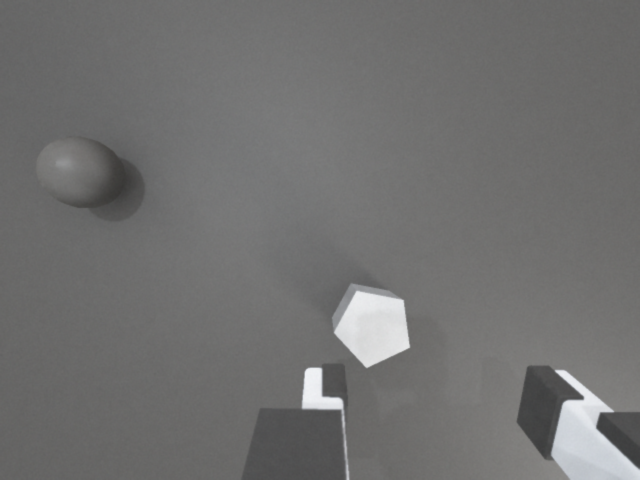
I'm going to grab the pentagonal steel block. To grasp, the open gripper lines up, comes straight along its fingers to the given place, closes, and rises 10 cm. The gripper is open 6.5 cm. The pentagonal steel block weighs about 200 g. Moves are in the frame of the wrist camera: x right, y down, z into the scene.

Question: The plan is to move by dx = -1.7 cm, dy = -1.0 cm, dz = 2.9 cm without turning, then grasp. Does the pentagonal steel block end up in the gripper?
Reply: No.

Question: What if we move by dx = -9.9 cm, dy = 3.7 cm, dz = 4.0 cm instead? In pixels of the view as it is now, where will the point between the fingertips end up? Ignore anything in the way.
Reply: (205, 426)

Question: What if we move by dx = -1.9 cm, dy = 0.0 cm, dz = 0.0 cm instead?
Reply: (380, 393)

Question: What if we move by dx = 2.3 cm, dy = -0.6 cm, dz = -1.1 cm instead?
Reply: (513, 392)
